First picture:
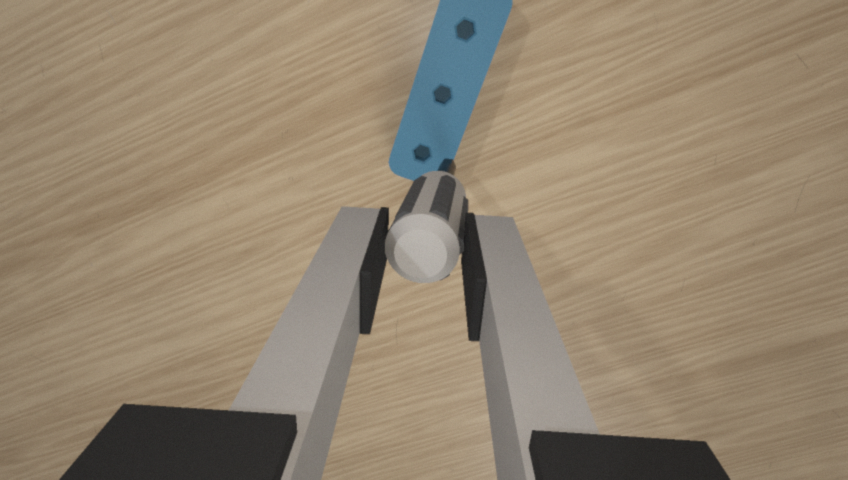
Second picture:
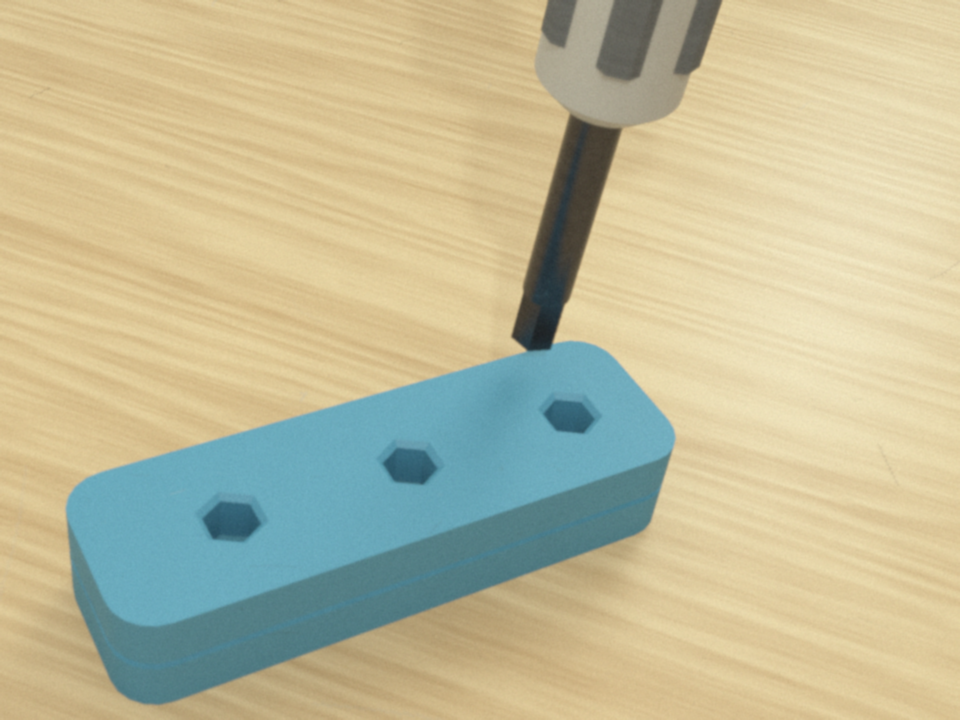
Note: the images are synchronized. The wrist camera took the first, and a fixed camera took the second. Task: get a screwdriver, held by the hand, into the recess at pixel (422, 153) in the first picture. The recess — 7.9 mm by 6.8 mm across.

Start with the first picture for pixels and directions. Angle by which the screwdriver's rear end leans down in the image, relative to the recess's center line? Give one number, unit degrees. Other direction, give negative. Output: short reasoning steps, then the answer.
Leading end at [448, 165]
50 mm back along its center line: [437, 200]
If it were straight, that would be at [450, 204]
The difference has a component of 3.6 px up in the image
At about 2.78 px/mm, that's 3.6 / 2.78 = 1.3 mm
Its rear end leans asin(1.3 / 50) = 1° that way, so its leading end points down in the image
=> -1

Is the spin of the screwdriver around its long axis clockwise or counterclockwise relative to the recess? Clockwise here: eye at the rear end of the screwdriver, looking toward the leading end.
counterclockwise

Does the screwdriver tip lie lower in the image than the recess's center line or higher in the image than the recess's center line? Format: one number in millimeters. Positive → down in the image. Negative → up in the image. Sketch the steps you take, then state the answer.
Leading end at [448, 165], recess at [422, 153]
Gap along the axis ≈ 4.7 mm
Pushed straight in, it lands at [447, 162]
Its miss has a component of 8.9 px down in the image
Scale that way ≈ 2.21 px/mm
Offset = 8.9 / 2.21 = 4.0 mm
=> +4.0
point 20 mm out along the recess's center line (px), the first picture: [420, 165]
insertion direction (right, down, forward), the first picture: [0.03, -0.41, 0.91]
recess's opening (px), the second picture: [570, 412]
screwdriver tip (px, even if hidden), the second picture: [532, 337]
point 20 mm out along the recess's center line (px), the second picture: [594, 308]
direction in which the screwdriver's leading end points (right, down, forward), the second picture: [-0.17, 0.68, 0.71]
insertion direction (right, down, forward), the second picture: [-0.12, 0.74, 0.66]
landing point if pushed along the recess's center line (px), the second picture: [528, 360]

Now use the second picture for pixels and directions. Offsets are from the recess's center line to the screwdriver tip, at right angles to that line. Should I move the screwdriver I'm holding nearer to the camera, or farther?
I should move it nearer.

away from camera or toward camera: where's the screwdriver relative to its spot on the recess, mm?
away from camera, 9.4 mm
